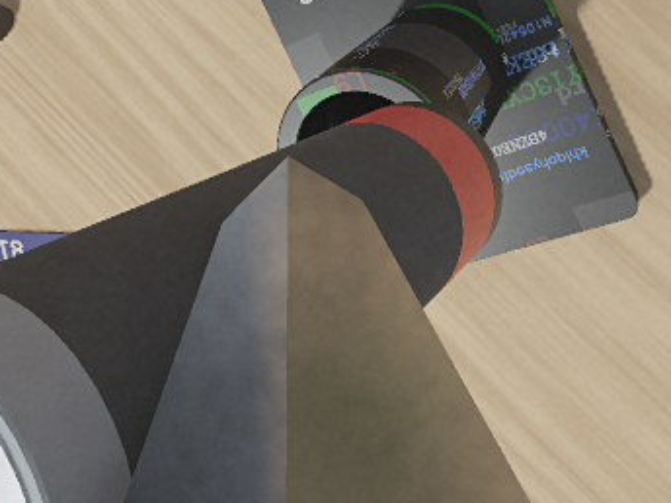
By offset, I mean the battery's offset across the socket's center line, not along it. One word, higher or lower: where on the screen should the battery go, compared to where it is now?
lower

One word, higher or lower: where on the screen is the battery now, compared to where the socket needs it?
higher

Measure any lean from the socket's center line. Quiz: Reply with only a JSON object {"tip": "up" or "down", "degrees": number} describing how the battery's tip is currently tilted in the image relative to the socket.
{"tip": "down", "degrees": 7}

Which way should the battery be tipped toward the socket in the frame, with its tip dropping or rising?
rising

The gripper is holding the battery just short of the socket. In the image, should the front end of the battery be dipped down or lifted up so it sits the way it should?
up

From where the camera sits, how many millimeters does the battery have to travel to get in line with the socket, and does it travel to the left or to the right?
13 mm, to the left

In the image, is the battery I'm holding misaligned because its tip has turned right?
Yes

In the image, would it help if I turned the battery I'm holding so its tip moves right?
No
